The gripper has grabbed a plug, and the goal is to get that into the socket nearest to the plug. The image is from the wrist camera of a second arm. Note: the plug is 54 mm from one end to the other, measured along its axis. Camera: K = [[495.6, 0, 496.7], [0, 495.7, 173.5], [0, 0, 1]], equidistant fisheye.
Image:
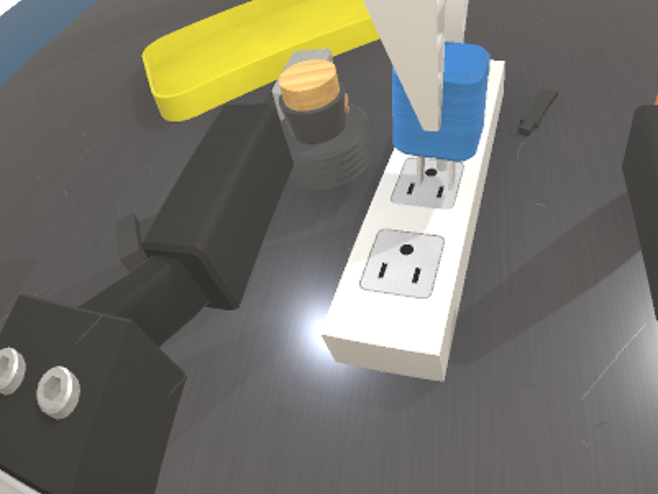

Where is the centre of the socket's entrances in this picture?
(428, 181)
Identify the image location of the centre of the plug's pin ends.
(438, 176)
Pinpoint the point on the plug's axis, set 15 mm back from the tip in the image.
(439, 146)
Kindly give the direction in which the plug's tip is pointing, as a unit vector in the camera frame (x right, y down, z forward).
[-0.09, 0.81, 0.58]
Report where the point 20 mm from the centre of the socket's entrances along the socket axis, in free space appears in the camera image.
(424, 145)
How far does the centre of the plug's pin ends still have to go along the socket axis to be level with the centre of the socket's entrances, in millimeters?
5.1 mm
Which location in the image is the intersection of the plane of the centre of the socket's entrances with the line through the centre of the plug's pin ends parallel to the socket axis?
(439, 185)
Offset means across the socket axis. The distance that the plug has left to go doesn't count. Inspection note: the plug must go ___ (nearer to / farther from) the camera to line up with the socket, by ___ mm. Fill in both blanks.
Farther from, 2.9 mm
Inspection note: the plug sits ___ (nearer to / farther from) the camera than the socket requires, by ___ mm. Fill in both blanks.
Nearer to, 2.9 mm
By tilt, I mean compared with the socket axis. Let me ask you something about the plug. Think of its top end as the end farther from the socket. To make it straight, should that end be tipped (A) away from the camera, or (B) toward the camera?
B
